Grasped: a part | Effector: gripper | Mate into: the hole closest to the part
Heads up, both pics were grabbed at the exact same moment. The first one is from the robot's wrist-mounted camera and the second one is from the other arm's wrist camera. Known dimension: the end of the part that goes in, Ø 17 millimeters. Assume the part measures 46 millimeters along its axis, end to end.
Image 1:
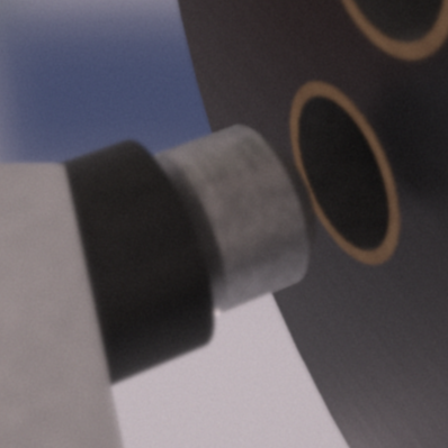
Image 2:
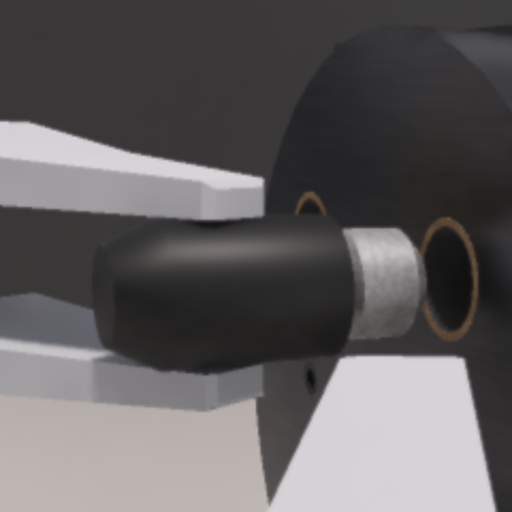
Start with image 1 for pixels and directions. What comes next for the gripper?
It's lined up and straight, so push it straight in.
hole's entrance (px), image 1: (341, 173)
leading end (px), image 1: (285, 195)
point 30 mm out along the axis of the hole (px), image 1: (76, 275)
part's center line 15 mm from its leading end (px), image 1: (153, 246)
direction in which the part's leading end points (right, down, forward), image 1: [0.90, -0.31, 0.30]
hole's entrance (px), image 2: (446, 279)
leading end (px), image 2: (409, 281)
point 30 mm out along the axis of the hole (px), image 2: (266, 289)
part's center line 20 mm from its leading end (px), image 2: (287, 287)
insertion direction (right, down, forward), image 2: [0.84, -0.06, 0.54]
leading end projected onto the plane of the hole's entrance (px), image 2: (446, 279)
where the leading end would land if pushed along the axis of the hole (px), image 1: (341, 174)
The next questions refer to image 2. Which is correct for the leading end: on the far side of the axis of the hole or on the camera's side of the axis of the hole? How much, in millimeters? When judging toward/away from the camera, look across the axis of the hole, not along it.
0.0 mm
